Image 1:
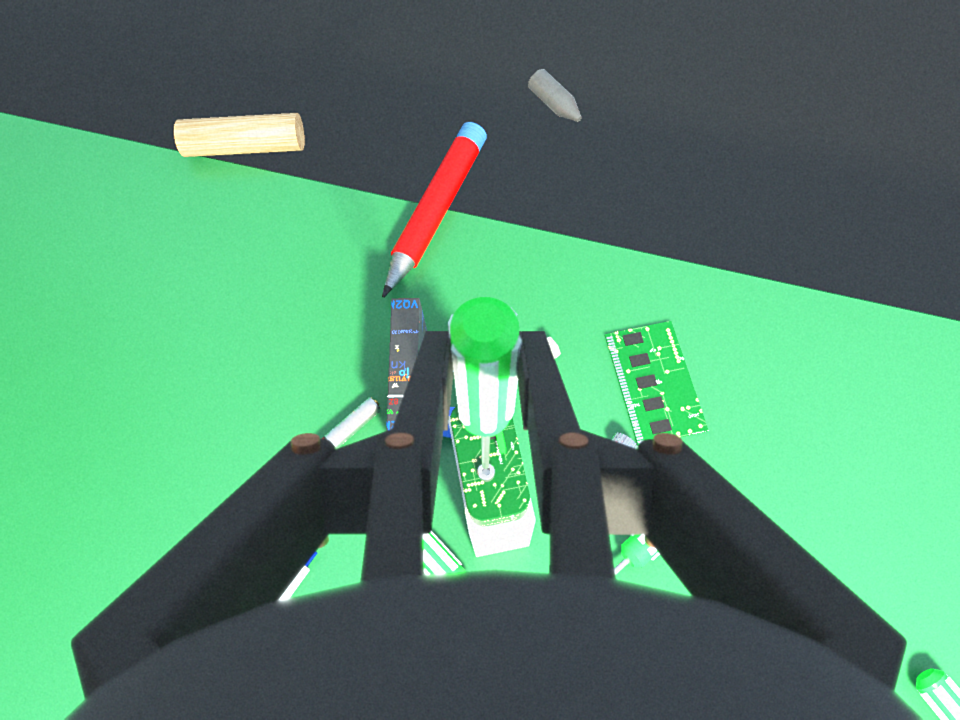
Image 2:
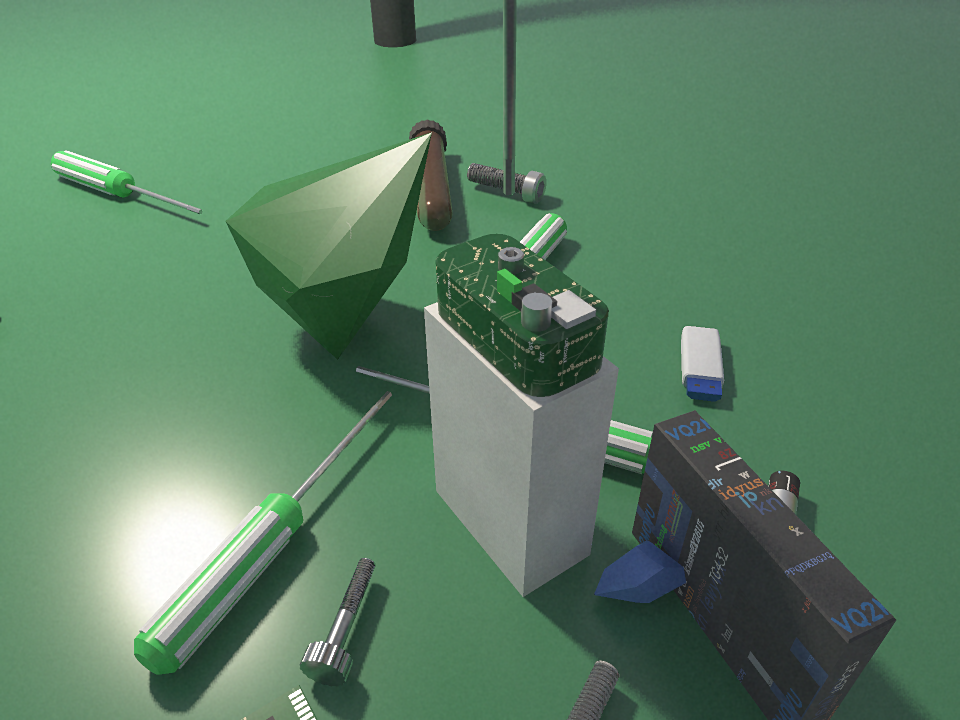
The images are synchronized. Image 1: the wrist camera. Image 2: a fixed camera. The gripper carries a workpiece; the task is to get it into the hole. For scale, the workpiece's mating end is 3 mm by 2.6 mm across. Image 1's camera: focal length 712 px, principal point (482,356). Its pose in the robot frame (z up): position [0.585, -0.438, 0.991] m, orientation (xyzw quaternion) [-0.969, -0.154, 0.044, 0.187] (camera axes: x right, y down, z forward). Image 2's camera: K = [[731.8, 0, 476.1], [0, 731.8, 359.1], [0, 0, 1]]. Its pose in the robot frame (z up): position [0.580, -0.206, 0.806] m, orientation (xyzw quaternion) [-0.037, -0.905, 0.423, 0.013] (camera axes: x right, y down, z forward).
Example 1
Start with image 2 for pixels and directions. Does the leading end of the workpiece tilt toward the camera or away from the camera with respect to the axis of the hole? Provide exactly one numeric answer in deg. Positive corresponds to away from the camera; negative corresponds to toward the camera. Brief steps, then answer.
Leading end at (509,193)
30 mm back along its center line: (509,76)
If it were straight, that would be at (511,75)
The difference has a component of 0.6 px toward the camera
At about 1.48 px/mm, that's 0.6 / 1.48 = 0.4 mm
Its rear end leans asin(0.4 / 30) = 1° that way, so its leading end points away from the camera
So: +1

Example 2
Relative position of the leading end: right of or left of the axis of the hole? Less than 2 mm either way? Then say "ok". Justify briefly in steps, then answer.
Leading end at (509,193), hole at (511,253)
Gap along the axis ≈ 17.2 mm
Pushed straight in, it lands at (507,250)
Its miss has a component of 3.6 px left
Scale that way ≈ 3.65 px/mm
Offset = 3.6 / 3.65 = 1.0 mm
So: ok

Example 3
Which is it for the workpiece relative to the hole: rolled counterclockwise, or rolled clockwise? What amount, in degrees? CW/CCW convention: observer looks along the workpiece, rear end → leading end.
Unclear from this view: probably between 28 degrees clockwise and 5 degrees counterclockwise. I'd look again from closer, or from another side.

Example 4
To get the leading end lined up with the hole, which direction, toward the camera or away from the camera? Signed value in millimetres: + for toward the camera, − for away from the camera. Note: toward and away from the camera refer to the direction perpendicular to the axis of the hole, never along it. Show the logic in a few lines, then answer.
Image 2: leading end at (509,193), hole at (511,253)
Image 1: leading end at (485,465), hole at (486,470)
Let g be the gap along the axis, d the offset away from image 2's camera, and s the offset to the right in image 2
s ≈ -1.0 mm
In image 2 it looks 15.4 mm out along the axis: 0.85 g + 0.53 d = 15.4
In image 1 it looks 2.1 mm out along the axis: 0.23 g - 0.84 d + 0.5 s = 2.1
Solving: g = 17.1 mm, d = 1.6 mm
So: +1.6
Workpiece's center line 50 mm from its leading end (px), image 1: (485,428)
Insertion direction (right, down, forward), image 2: [0.01, 0.77, 0.64]
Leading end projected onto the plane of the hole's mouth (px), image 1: (486,475)

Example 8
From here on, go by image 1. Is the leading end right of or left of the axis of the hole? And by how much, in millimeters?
Right, 0.2 mm
